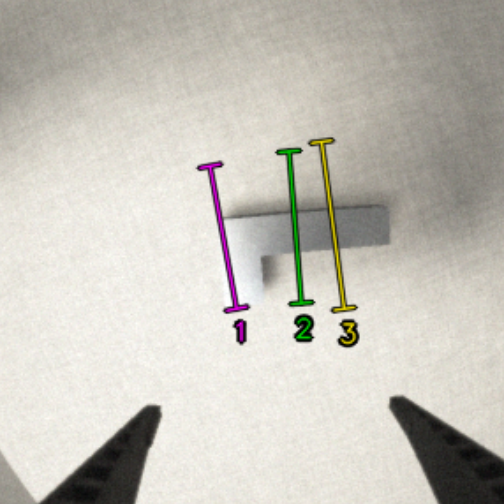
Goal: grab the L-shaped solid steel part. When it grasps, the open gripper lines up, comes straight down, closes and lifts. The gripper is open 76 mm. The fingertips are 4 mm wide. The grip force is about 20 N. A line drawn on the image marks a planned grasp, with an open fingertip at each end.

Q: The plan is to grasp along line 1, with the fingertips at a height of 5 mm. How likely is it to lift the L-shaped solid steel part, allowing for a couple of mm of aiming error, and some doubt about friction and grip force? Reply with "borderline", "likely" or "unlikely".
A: unlikely
